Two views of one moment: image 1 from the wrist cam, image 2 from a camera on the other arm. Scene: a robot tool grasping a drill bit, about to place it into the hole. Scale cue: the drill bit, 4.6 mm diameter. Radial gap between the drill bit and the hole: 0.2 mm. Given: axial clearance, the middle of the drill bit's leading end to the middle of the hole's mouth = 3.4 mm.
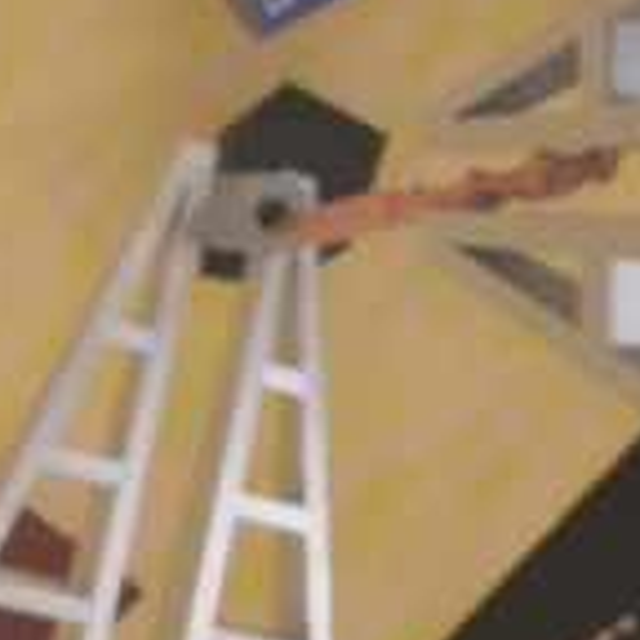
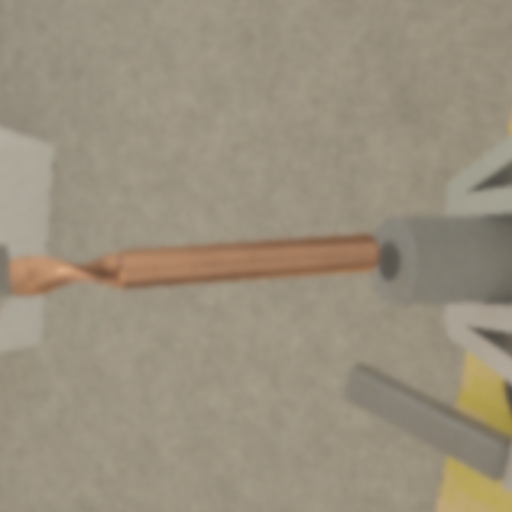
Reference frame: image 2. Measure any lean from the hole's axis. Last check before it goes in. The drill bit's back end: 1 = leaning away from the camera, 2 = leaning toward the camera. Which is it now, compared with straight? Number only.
1

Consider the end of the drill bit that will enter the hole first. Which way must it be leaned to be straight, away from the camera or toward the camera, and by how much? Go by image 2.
Away from the camera, 7°

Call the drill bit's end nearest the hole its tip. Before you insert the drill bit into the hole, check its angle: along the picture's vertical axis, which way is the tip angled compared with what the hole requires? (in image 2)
Up

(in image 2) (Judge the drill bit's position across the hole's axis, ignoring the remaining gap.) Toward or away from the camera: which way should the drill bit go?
Away from the camera

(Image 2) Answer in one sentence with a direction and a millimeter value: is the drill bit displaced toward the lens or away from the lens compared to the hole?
It is displaced 2.3 mm toward the lens.

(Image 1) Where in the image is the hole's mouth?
[273, 213]

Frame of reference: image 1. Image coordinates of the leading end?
[287, 233]

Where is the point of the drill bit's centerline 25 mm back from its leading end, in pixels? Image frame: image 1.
[371, 214]

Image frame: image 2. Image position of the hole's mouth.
[388, 260]

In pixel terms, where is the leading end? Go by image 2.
[373, 252]

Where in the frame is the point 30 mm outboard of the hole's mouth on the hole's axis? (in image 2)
[155, 264]

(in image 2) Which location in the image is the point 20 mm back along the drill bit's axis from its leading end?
[210, 263]

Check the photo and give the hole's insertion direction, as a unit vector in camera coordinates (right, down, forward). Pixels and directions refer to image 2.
[0.95, -0.01, 0.32]

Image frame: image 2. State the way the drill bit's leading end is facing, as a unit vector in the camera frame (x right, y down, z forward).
[0.98, -0.07, 0.20]

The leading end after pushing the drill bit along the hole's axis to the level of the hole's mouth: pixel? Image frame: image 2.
[398, 251]

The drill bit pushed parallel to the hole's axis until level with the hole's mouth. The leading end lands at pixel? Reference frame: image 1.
[277, 232]
